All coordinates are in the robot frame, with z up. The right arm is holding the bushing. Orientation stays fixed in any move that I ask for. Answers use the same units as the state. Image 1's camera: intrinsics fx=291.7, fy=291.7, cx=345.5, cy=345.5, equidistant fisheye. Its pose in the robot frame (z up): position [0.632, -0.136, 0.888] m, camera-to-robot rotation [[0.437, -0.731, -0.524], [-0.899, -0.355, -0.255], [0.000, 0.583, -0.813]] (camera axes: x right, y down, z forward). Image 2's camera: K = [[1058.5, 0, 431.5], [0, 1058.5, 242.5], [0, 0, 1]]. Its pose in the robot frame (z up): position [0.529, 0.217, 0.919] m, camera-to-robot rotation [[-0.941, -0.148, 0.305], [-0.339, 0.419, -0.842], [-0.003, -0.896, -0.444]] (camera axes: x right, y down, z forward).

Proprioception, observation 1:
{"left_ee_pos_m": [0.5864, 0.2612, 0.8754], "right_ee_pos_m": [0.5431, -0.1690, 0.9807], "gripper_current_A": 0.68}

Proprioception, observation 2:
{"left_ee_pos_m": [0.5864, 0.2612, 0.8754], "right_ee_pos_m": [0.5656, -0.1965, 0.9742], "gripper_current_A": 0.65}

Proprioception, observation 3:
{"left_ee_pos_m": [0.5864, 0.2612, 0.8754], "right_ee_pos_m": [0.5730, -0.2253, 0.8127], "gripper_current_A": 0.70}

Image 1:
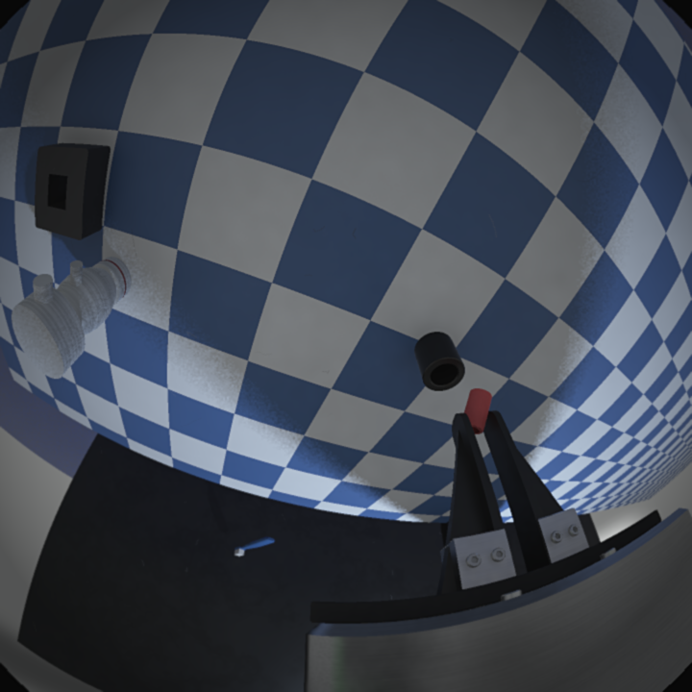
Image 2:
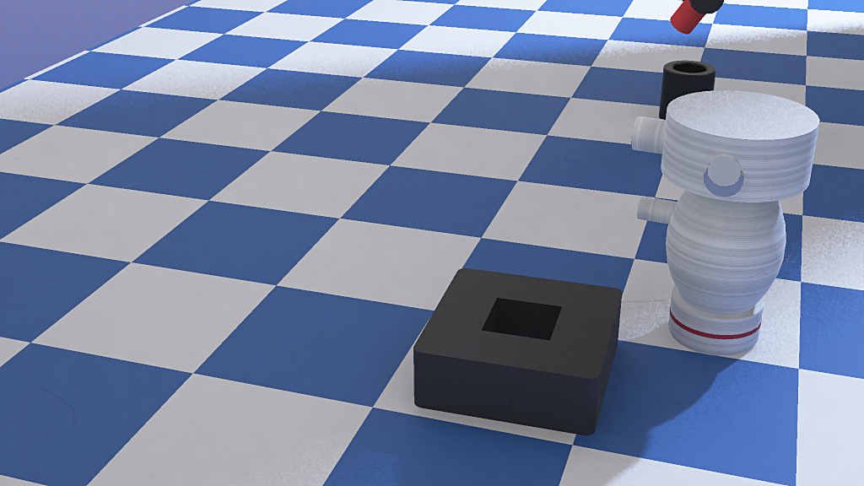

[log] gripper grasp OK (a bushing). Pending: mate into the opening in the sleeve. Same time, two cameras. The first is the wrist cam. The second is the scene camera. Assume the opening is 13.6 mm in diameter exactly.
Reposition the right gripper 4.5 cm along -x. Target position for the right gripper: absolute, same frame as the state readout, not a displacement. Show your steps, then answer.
Now at [0.5730, -0.2253, 0.8127]
Move by [-0.0450, 0.0000, 0.0000]
x: 0.5730 - 0.0450 = 0.5280
y: -0.2253 + 0.0000 = -0.2253
z: 0.8127 + 0.0000 = 0.8127
So: [0.5280, -0.2253, 0.8127]
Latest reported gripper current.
0.70 A
